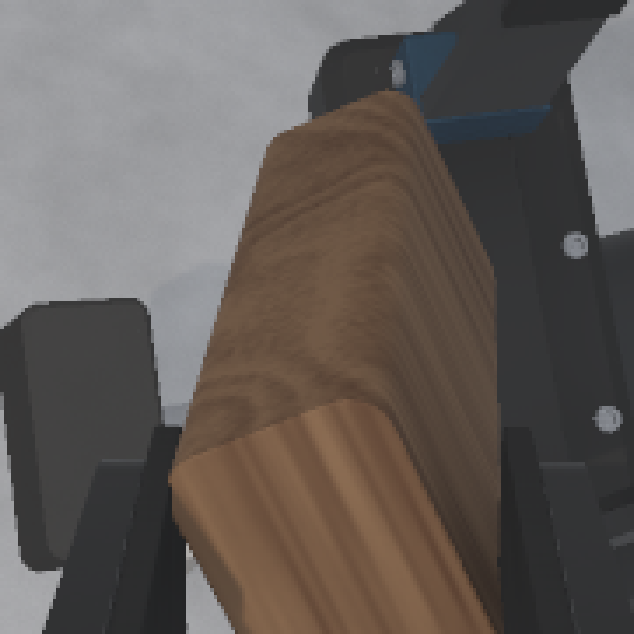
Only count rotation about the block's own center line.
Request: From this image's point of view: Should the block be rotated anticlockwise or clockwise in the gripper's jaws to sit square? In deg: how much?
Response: 25° clockwise
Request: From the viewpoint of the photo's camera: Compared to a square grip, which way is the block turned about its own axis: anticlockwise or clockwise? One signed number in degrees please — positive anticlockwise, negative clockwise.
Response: 25
